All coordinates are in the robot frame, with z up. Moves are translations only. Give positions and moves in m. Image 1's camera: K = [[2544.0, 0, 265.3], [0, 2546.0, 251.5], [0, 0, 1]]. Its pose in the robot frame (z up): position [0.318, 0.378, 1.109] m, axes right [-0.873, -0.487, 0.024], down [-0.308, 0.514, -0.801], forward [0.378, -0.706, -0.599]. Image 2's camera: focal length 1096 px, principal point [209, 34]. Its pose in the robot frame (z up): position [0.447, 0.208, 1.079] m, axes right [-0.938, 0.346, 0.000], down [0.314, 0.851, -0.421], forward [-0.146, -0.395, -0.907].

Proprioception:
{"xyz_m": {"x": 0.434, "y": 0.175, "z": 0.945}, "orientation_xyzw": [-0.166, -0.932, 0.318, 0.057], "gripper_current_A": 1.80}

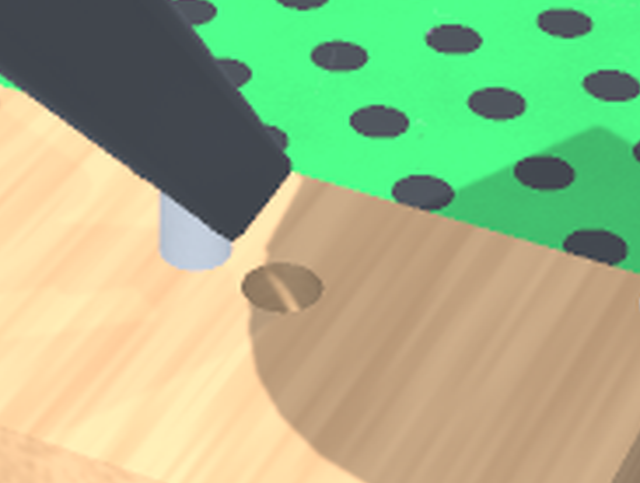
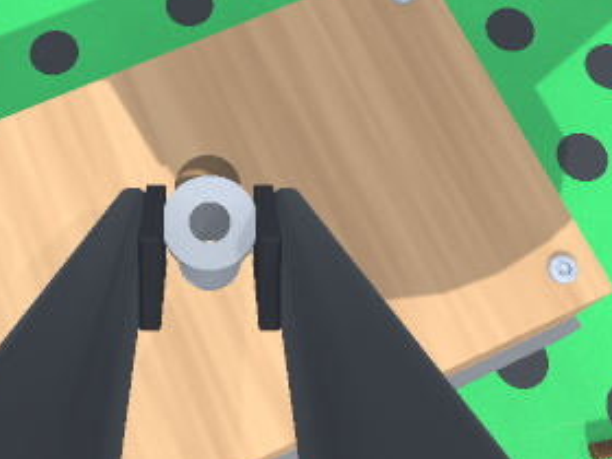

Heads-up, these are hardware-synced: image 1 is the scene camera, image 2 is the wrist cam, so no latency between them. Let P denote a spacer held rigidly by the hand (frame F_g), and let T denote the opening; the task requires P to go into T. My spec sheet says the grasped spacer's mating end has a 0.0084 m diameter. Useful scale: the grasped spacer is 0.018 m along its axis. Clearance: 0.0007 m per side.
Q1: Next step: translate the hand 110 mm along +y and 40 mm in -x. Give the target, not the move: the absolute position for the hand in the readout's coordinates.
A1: {"x": 0.394, "y": 0.285, "z": 0.945}
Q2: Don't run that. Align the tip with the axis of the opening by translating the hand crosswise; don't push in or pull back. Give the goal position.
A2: {"x": 0.430, "y": 0.162, "z": 0.945}
